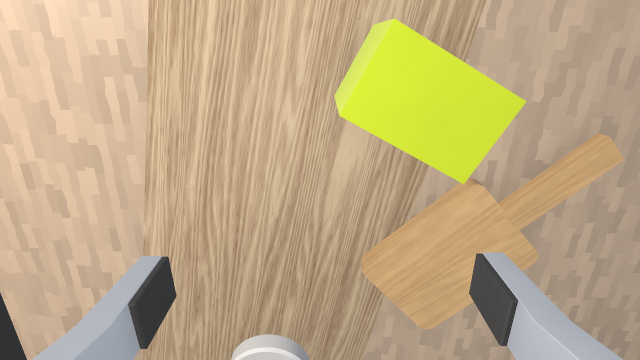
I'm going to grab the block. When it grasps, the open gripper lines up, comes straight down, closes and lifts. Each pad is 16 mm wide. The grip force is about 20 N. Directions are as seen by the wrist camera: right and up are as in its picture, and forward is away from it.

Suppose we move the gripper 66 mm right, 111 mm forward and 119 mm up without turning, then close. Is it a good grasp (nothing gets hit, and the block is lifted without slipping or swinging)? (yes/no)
no

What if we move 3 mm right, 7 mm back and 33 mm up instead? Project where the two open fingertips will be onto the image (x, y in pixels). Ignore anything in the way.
(171, 174) and (490, 171)
